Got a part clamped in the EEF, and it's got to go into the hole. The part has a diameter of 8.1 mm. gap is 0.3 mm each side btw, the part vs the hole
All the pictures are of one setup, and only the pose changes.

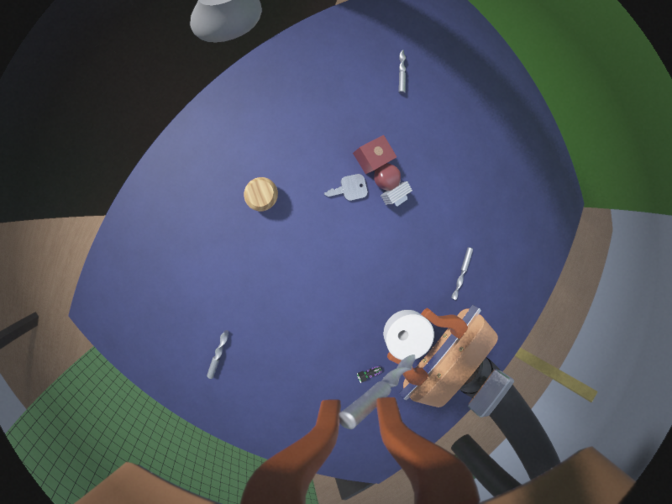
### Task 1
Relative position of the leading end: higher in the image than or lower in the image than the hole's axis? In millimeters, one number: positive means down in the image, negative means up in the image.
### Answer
0.5
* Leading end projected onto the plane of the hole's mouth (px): (398, 336)
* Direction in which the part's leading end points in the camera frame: [0.61, 0.03, 0.79]
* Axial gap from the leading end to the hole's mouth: 45.7 mm

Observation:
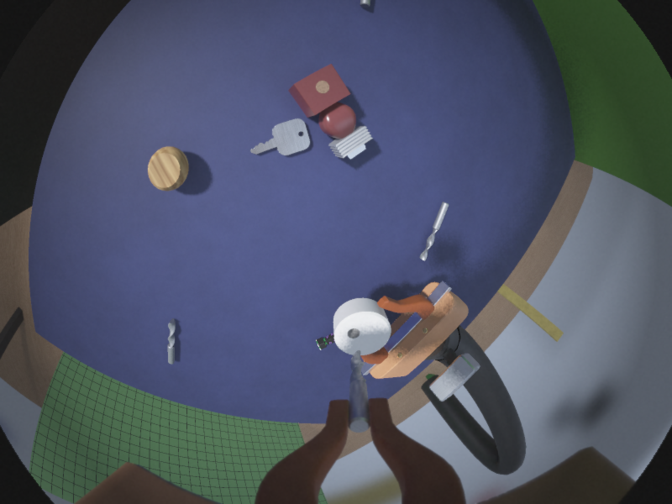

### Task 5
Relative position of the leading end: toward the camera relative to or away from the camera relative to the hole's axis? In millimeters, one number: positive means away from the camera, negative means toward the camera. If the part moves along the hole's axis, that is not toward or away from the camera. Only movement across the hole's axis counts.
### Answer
4.6

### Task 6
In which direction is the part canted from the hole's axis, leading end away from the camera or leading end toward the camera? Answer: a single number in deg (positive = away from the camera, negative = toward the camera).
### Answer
21
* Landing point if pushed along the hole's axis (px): (354, 338)
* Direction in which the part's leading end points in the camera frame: [0.07, 0.03, 1.00]
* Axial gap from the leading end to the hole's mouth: 17.0 mm

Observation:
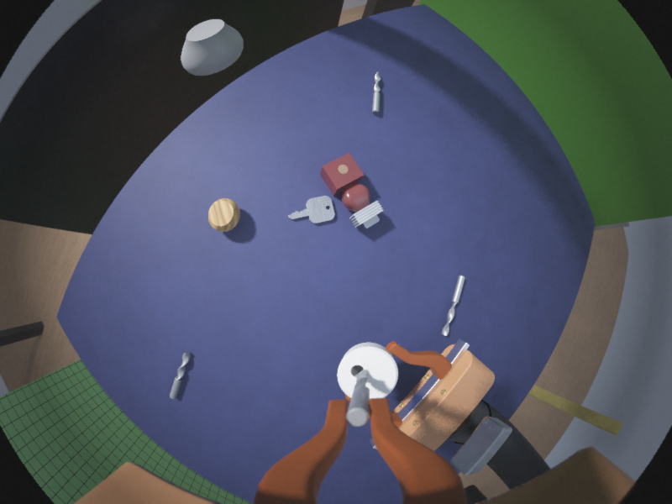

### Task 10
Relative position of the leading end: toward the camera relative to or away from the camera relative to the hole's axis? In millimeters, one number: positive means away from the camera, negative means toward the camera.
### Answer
1.5

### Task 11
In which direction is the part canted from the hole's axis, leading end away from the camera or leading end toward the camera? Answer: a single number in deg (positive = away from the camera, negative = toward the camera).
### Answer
3
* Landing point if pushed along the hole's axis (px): (364, 374)
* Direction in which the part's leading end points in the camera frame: [0.15, 0.28, 0.95]
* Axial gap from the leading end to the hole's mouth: 2.1 mm

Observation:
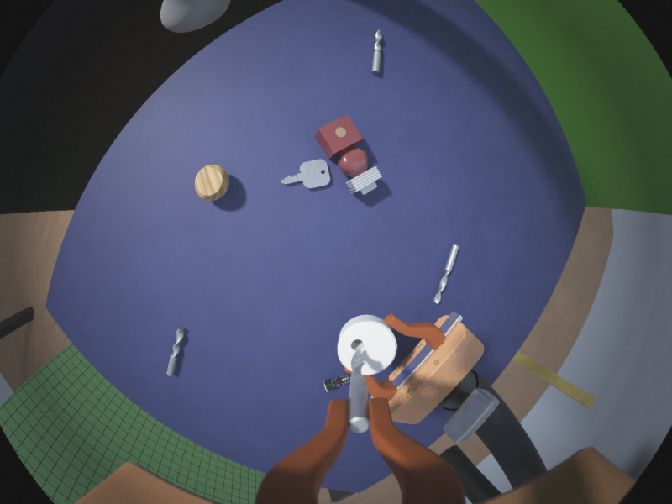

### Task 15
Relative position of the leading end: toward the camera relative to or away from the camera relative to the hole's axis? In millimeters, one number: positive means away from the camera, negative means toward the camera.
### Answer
3.6

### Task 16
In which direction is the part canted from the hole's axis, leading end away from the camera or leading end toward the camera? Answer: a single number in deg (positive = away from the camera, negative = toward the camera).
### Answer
0
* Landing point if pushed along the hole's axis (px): (357, 350)
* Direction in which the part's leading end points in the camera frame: [0.08, 0.02, 1.00]
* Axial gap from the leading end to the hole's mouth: 7.7 mm

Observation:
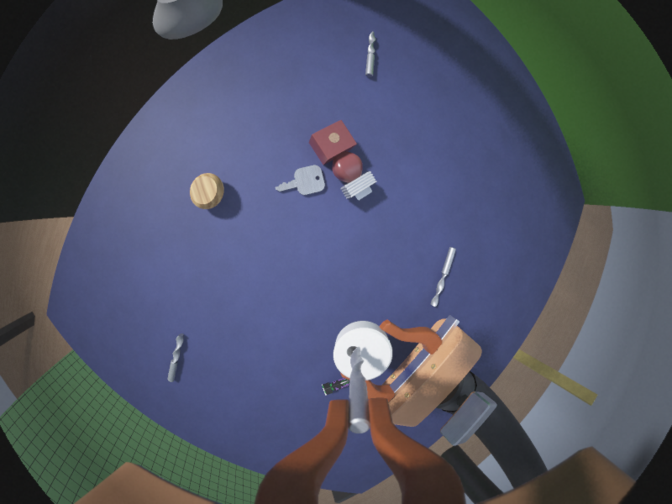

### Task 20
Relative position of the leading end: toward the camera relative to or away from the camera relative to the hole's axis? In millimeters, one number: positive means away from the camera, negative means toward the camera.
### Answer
-3.2

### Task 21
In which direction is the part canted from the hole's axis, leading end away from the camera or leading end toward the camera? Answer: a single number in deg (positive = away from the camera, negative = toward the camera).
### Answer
-3
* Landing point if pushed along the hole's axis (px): (356, 347)
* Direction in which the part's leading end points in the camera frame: [0.07, -0.02, 1.00]
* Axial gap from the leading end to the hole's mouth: 8.2 mm

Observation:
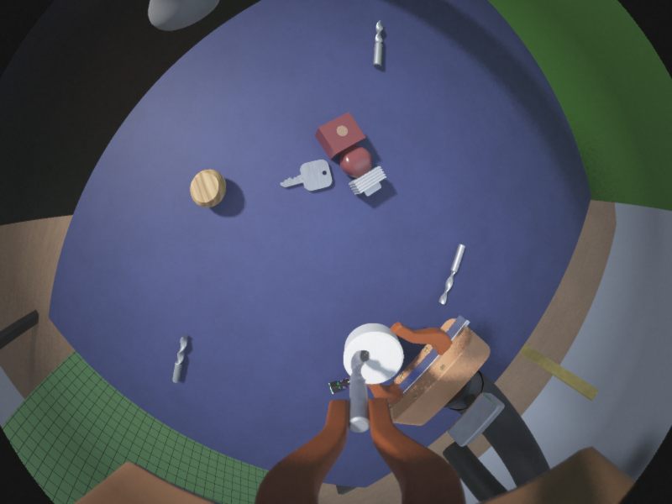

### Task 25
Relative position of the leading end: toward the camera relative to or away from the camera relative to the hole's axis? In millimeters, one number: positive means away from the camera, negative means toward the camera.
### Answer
-2.4

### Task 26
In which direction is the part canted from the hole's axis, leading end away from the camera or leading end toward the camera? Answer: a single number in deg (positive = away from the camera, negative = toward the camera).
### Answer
2
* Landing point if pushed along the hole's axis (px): (357, 353)
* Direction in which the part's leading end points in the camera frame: [0.07, 0.03, 1.00]
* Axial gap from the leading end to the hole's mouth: 3.7 mm

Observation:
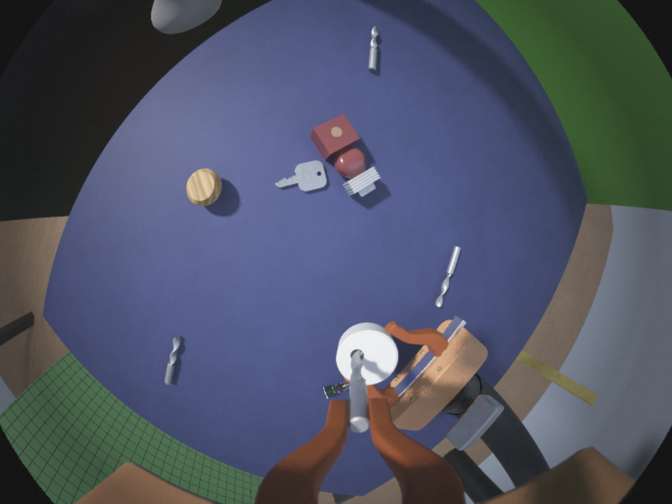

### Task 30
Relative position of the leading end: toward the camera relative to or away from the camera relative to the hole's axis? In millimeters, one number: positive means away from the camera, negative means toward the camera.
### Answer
0.0

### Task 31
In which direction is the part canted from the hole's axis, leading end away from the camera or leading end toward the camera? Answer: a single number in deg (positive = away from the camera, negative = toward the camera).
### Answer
0
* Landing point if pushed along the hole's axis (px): (357, 355)
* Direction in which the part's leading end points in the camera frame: [0.07, 0.03, 1.00]
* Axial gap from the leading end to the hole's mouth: 0.2 mm

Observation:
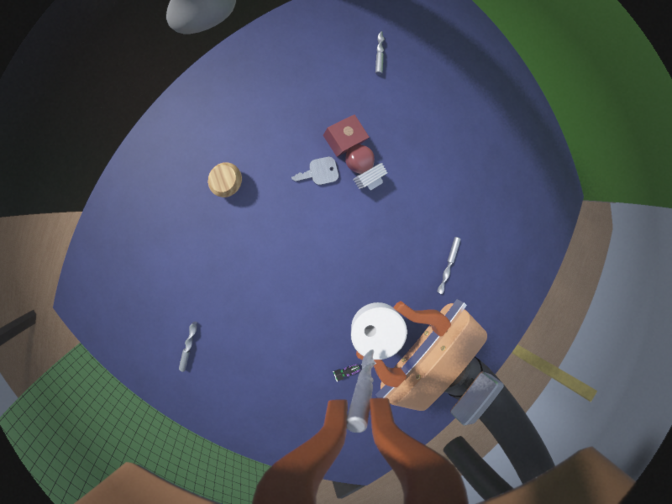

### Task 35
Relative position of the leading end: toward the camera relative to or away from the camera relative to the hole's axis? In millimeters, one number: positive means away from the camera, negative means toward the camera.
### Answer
9.1
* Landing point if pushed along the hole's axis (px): (368, 343)
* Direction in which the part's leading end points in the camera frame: [0.21, 0.02, 0.98]
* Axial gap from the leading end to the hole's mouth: 19.5 mm
